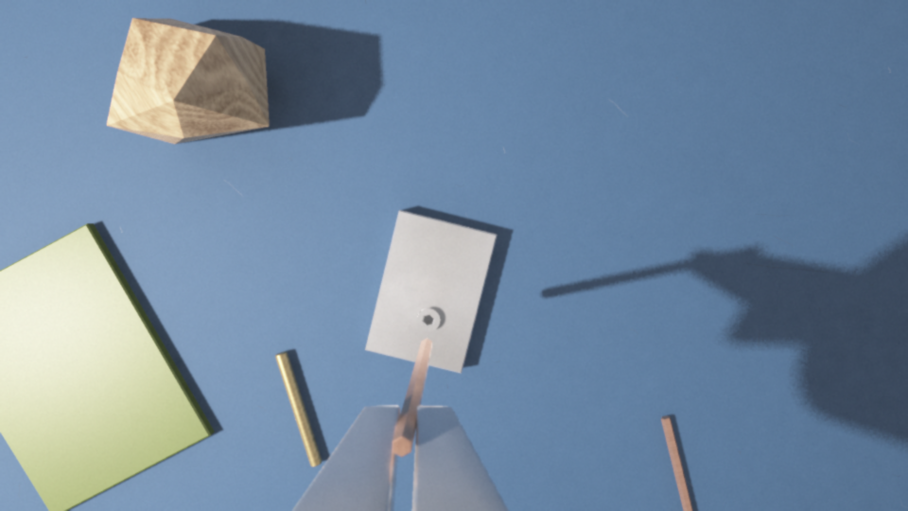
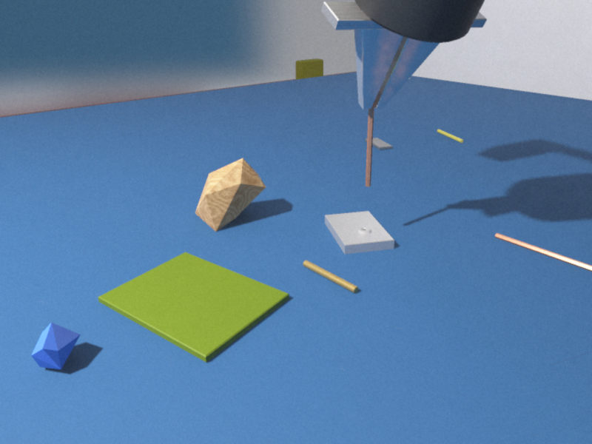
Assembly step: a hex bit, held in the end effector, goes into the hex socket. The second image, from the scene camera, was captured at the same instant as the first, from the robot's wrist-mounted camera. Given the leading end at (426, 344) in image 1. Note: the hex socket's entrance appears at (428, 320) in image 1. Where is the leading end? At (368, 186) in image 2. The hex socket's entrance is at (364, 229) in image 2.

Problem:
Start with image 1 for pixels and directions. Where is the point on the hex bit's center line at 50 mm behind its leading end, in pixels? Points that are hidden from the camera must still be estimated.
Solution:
(412, 401)
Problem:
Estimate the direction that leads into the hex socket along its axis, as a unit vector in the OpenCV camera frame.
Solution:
[-0.01, -0.08, 1.00]
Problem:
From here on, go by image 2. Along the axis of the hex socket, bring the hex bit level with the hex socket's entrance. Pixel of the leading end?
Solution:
(365, 229)
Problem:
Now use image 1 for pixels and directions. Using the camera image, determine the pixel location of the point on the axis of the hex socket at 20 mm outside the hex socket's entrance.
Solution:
(426, 332)
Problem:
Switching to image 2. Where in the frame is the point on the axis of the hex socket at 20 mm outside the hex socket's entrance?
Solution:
(365, 204)
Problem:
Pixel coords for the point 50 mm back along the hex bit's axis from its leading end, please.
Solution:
(370, 118)
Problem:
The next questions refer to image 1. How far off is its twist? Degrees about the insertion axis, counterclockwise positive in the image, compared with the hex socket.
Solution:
+13.2
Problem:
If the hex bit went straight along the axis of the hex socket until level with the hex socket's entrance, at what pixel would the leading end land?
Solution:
(430, 321)
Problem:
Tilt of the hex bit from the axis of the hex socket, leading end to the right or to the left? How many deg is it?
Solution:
Right, 1.3°
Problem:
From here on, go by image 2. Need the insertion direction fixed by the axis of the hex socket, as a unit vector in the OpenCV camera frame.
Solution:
[0.01, 0.91, 0.42]
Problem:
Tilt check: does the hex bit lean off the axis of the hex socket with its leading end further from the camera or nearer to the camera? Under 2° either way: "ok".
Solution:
ok
